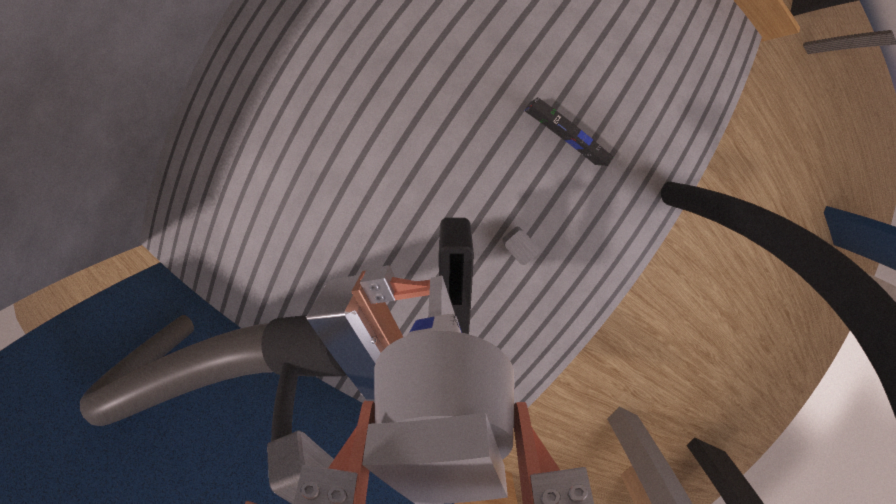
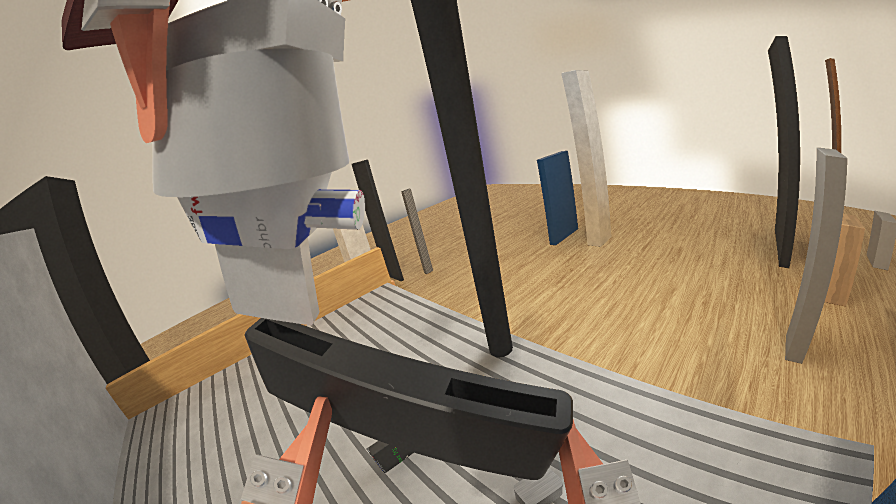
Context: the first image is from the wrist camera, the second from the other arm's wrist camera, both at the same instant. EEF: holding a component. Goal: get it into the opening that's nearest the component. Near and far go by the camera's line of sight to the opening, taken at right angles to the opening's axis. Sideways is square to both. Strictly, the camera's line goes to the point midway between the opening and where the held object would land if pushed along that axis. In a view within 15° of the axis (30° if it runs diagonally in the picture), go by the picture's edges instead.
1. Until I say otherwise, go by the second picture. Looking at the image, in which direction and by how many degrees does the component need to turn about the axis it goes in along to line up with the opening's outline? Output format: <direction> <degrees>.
clockwise 14
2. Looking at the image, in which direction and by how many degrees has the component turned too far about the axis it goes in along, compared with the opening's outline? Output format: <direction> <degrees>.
counterclockwise 14
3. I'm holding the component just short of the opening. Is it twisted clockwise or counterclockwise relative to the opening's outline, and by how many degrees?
Counterclockwise, 14 degrees.
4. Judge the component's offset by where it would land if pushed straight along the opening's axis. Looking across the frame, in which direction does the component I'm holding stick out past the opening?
To the left.
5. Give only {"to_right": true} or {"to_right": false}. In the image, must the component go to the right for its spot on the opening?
{"to_right": true}
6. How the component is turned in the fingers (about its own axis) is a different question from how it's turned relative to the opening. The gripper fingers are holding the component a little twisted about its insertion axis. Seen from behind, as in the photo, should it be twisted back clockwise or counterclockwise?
Clockwise
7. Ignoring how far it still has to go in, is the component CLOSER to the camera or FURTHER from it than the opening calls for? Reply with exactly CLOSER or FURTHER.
CLOSER
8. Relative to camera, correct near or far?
Far
